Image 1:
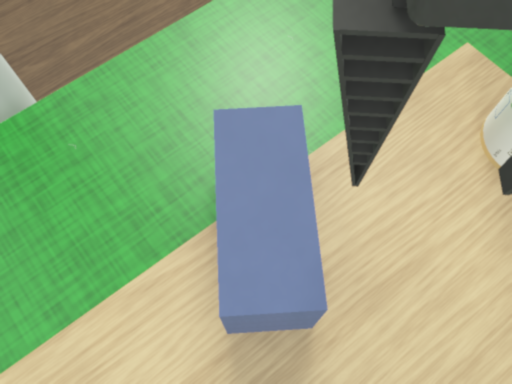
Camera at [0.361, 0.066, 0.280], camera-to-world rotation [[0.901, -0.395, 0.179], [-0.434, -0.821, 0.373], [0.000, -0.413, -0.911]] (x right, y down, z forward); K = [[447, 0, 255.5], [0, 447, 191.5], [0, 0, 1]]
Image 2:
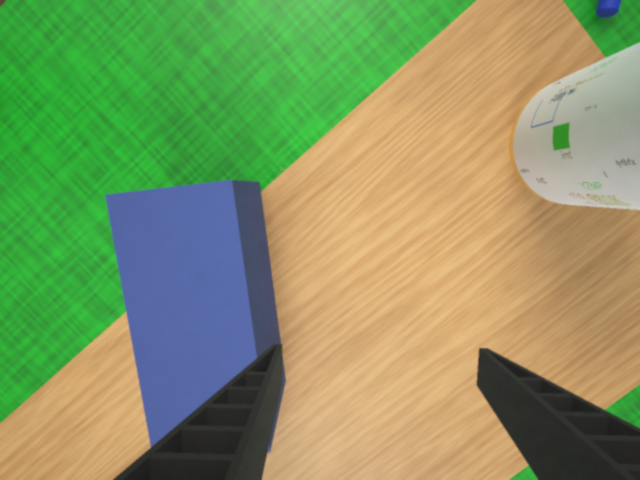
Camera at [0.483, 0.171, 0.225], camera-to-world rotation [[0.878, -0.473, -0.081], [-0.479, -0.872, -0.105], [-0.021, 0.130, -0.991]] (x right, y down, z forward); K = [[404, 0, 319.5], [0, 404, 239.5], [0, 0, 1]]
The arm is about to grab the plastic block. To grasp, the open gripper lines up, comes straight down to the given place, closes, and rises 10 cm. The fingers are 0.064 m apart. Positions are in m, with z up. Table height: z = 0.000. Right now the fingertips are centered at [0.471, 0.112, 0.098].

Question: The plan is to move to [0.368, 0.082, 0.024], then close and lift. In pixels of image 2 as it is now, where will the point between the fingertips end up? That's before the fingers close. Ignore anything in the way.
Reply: [219, 437]

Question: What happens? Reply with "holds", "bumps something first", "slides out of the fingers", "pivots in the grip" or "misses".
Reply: misses

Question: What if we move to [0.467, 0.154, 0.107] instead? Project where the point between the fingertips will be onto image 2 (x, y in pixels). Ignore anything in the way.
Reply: [307, 264]

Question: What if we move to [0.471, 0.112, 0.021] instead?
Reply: [361, 299]
